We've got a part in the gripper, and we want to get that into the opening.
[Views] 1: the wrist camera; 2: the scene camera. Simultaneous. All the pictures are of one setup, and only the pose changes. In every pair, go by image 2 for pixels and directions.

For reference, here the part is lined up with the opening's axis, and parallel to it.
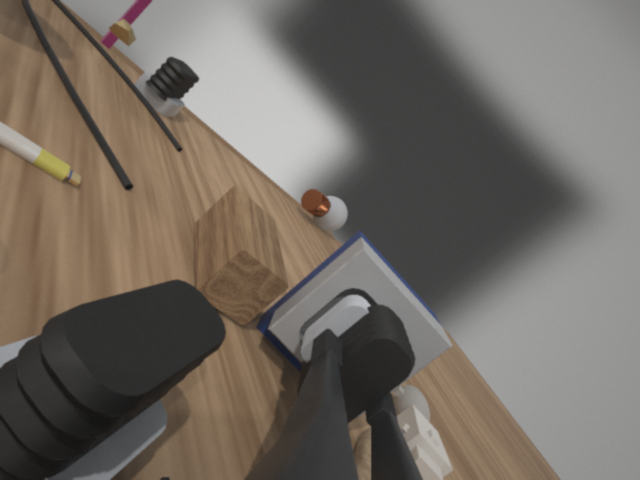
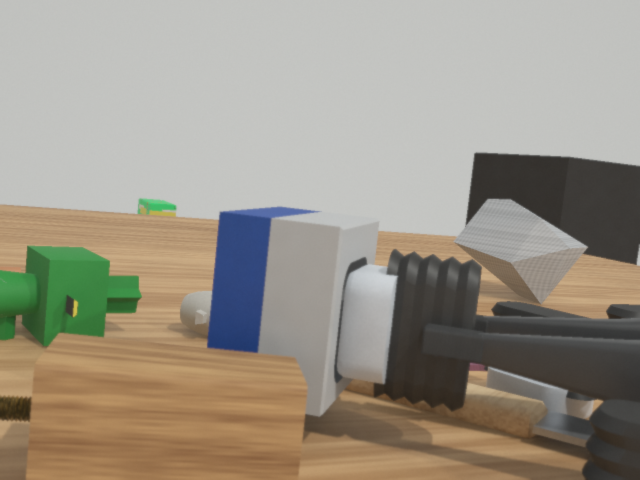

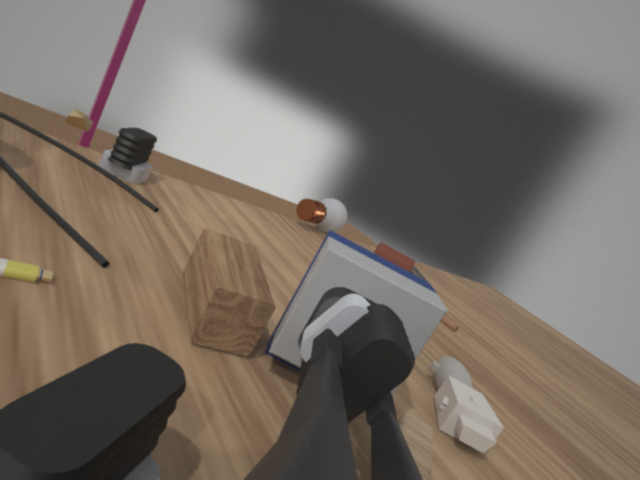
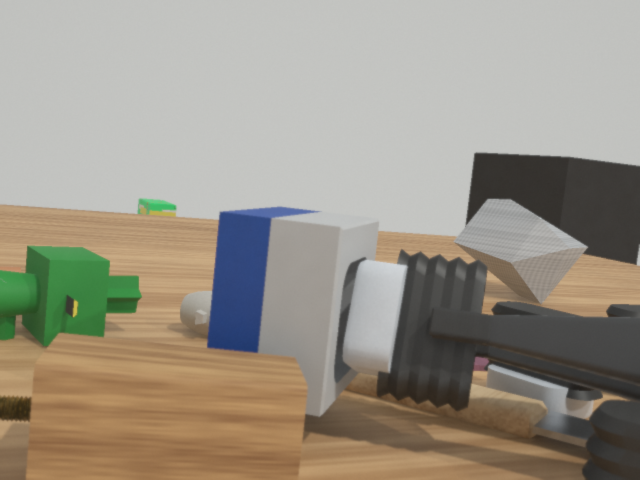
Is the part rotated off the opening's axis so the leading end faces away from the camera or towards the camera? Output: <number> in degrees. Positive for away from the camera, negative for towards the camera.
-1
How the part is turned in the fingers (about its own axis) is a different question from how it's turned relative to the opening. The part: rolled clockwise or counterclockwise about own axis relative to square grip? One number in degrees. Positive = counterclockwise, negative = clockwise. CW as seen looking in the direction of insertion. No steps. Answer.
0

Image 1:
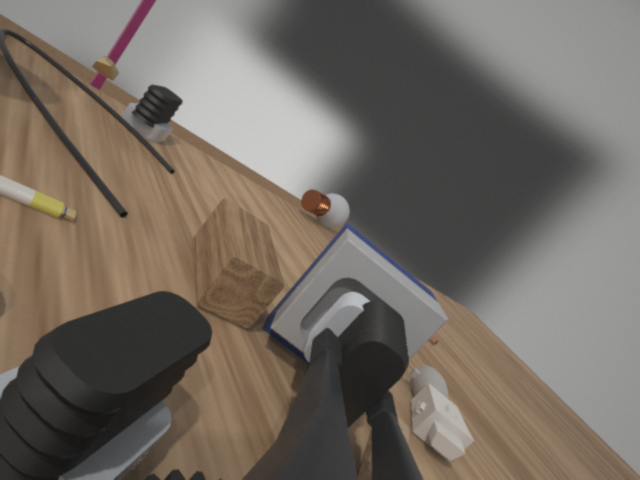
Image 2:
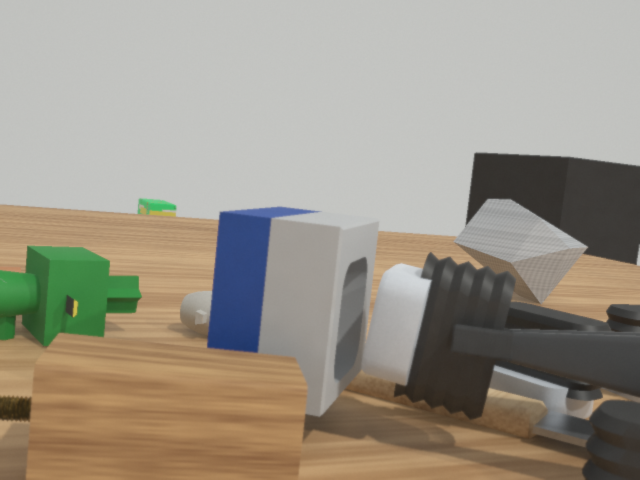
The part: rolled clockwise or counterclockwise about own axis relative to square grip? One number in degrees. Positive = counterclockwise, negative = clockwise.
10

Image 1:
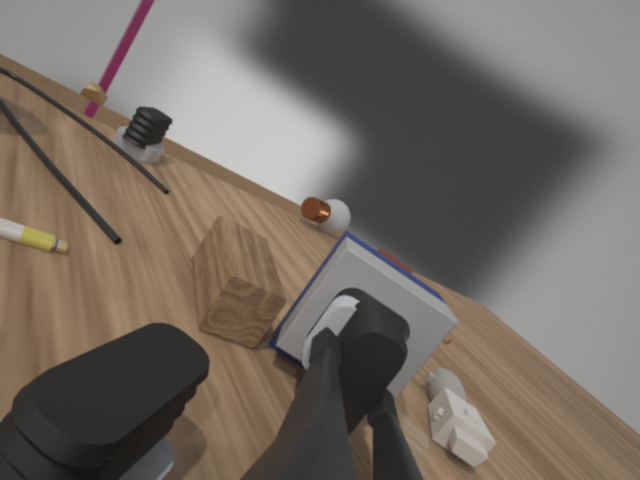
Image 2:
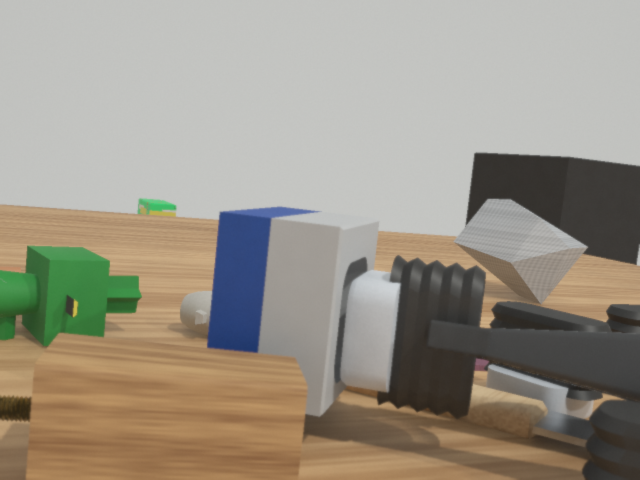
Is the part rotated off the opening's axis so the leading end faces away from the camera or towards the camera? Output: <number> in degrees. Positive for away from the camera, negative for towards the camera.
0
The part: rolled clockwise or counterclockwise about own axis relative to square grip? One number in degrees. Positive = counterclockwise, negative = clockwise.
15

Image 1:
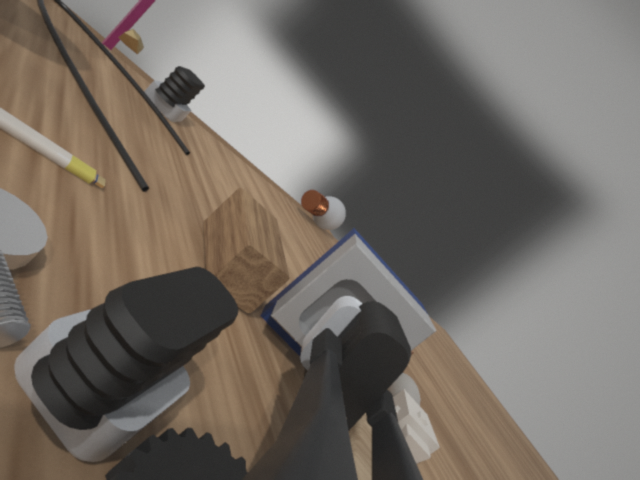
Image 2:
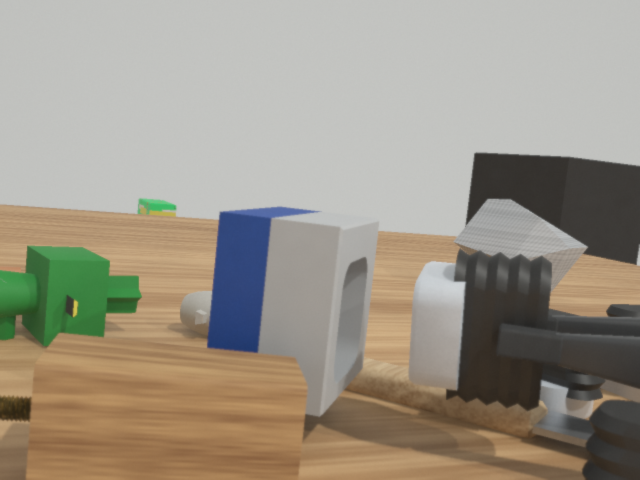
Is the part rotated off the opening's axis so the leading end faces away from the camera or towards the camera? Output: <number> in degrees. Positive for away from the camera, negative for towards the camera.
1
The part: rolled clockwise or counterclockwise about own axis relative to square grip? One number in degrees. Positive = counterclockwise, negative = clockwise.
9

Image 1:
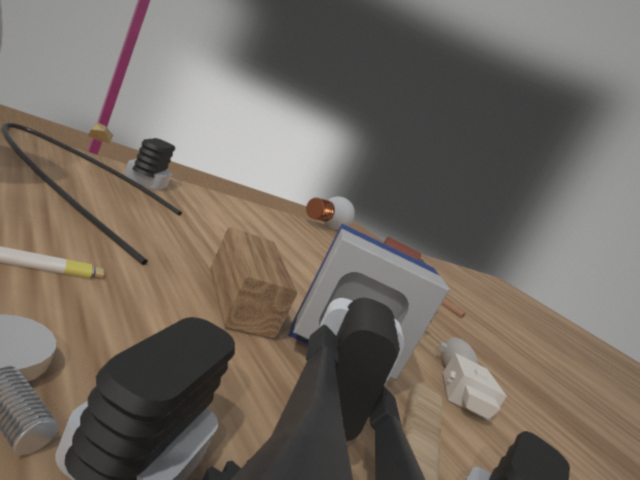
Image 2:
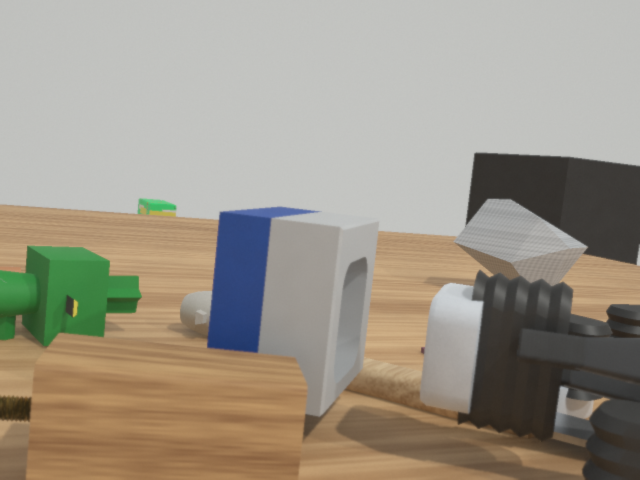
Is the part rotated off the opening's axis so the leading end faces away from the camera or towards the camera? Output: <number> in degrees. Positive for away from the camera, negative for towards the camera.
3
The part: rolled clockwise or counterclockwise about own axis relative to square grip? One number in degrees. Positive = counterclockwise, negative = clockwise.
26
